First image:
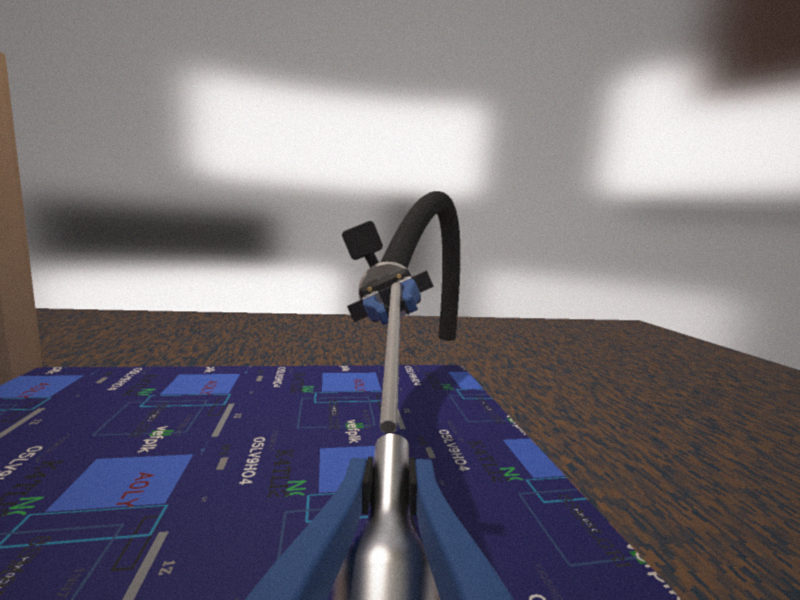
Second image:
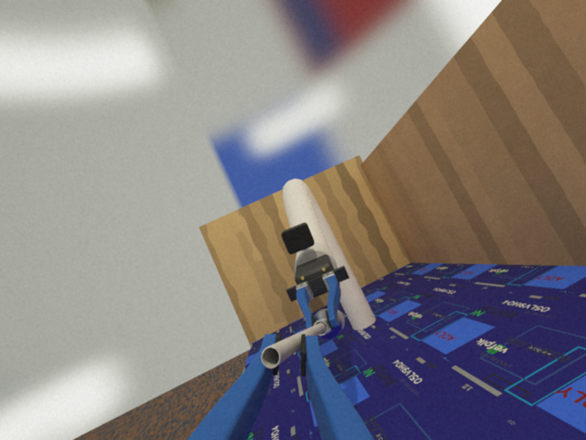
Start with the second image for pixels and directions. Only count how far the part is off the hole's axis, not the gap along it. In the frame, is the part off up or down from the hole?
up
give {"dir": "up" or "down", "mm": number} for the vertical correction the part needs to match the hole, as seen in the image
{"dir": "down", "mm": 1}
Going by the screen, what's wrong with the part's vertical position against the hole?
It's high
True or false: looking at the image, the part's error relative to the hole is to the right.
True
